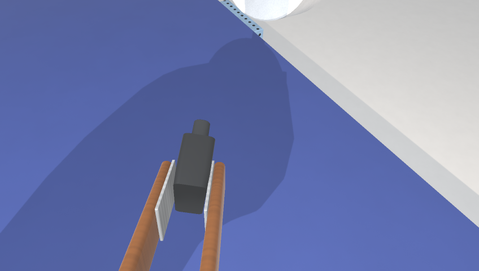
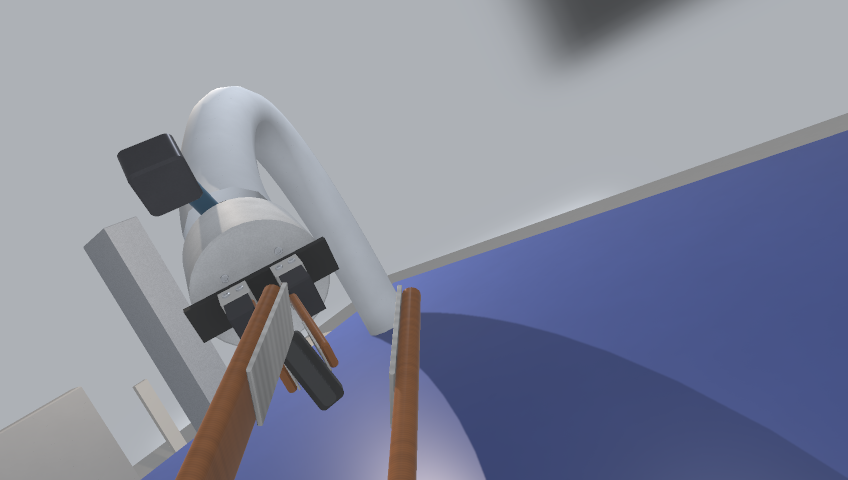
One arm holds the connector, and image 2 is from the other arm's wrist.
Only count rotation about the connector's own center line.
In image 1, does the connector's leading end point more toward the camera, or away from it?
away
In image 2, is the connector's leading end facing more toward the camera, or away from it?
toward
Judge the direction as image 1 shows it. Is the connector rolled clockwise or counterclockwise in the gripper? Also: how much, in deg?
9° clockwise
